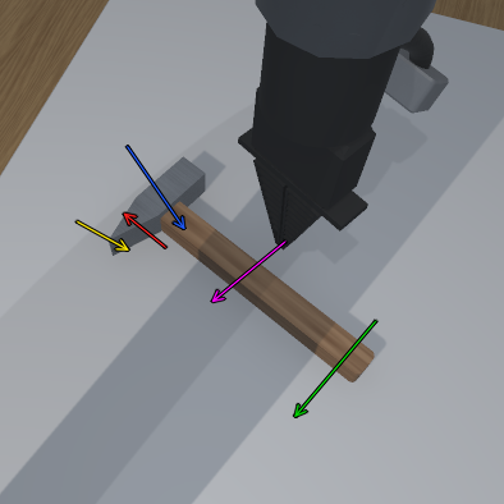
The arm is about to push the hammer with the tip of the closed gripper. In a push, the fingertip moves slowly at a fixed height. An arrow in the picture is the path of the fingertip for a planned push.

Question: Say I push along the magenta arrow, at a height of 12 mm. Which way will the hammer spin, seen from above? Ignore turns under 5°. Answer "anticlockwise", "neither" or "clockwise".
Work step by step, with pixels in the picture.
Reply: The push goes from [285, 241] to [212, 301].
In the picture, it goes mostly left.
The center of mass is at [173, 212].
The push's line passes below the center of mass.
Pushing left, below the center of mass, turns it clockwise.
Answer: clockwise
